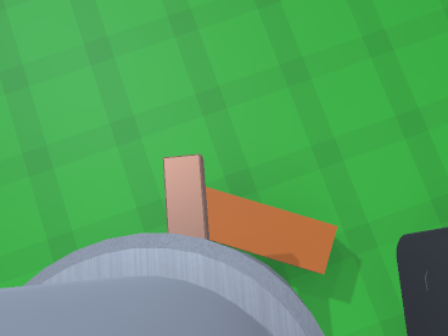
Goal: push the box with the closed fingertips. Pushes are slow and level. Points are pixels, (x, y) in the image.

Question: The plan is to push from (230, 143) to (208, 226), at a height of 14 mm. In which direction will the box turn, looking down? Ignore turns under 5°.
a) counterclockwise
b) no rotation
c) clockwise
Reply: a
